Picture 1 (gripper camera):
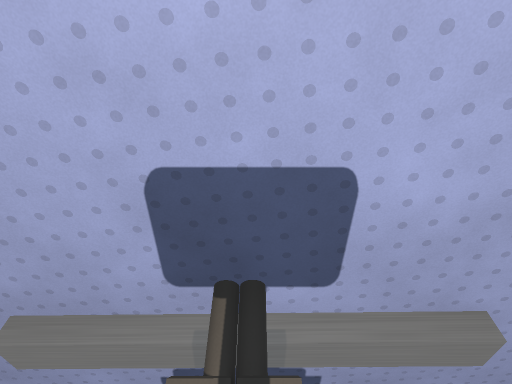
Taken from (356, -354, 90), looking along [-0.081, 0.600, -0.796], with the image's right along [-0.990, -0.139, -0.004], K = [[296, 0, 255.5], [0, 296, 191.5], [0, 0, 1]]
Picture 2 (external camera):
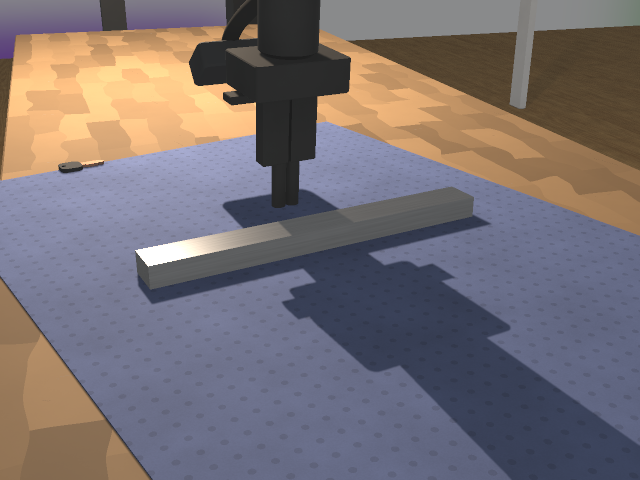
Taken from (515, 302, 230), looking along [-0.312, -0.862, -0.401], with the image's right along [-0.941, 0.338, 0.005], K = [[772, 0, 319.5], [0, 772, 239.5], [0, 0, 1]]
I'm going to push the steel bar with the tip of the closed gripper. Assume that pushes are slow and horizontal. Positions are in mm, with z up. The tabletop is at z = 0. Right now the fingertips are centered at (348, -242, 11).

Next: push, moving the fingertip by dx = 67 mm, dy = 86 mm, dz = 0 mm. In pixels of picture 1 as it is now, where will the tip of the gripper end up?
(112, 362)

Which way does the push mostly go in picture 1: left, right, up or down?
left

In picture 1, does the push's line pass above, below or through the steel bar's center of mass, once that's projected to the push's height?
Above it

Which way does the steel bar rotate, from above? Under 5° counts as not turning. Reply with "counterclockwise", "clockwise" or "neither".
counterclockwise
